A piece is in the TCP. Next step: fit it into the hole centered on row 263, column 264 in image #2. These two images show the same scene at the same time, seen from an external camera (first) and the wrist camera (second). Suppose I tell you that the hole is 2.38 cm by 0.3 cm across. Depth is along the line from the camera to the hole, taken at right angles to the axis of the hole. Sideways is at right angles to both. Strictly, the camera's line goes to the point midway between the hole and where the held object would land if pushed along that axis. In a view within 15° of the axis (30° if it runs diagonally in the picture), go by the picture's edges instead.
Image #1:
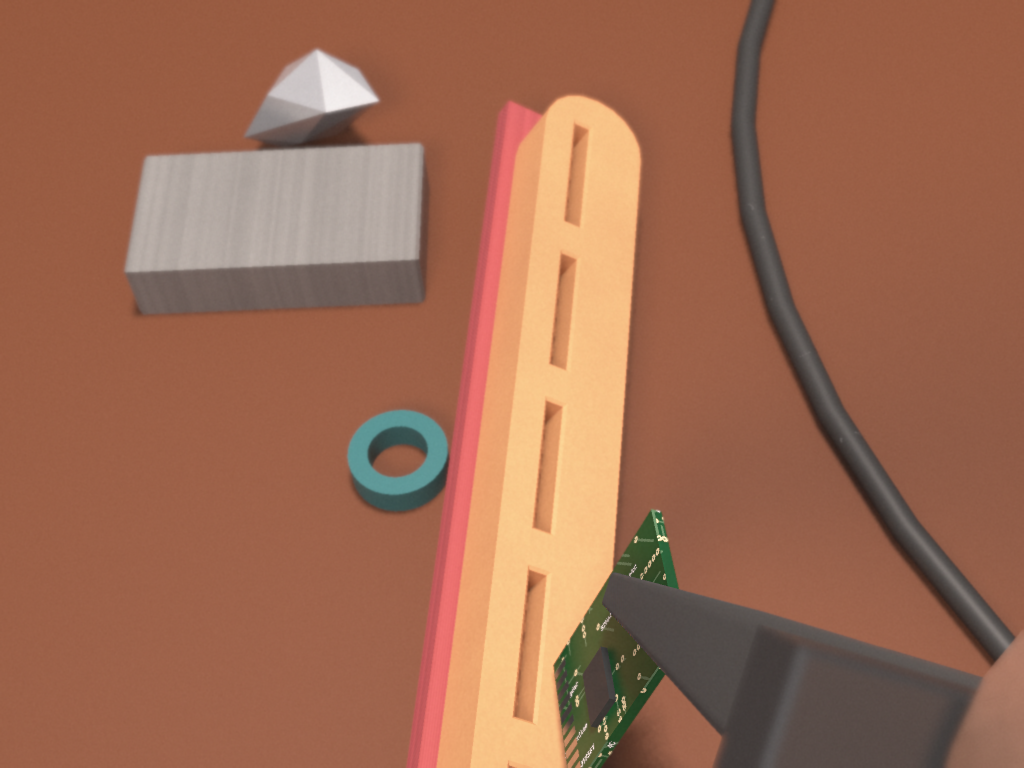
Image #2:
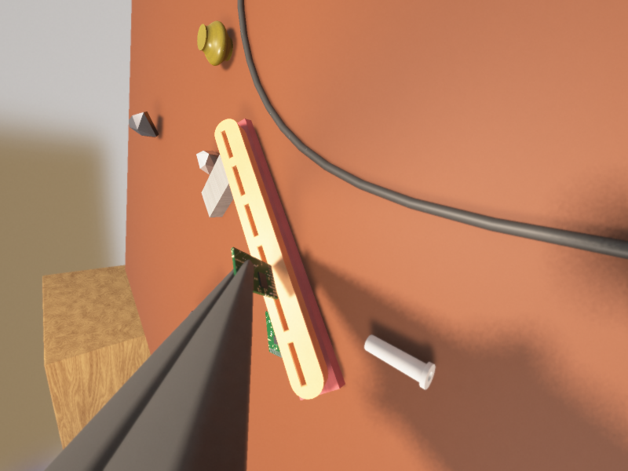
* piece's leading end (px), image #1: (566, 728)
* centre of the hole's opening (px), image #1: (532, 642)
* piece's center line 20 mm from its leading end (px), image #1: (626, 637)
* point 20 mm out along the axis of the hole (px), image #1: (602, 591)
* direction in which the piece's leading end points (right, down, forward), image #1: [-0.38, 0.73, 0.57]
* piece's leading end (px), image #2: (273, 281)
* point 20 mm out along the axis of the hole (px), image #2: (248, 261)
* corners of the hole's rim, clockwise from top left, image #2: (257, 246), (261, 245), (272, 279), (268, 281)
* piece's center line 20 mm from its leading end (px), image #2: (251, 273)
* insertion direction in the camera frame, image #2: [0.28, 0.15, 0.95]
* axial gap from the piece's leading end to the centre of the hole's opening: 5.0 mm
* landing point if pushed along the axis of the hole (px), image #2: (277, 281)
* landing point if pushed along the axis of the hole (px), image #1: (548, 739)
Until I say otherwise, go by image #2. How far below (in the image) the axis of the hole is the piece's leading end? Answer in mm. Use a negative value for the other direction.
11.3
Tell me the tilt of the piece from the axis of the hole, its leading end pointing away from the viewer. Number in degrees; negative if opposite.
-13
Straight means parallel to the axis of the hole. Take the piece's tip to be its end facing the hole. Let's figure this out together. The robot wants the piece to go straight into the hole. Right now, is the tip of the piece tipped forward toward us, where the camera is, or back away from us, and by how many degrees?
Forward toward us, 13 degrees.
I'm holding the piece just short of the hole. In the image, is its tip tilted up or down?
Down
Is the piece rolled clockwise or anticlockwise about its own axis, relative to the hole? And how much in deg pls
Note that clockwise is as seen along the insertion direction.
3° anticlockwise
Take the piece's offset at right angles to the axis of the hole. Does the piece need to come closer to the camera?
No.
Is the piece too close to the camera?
Yes.
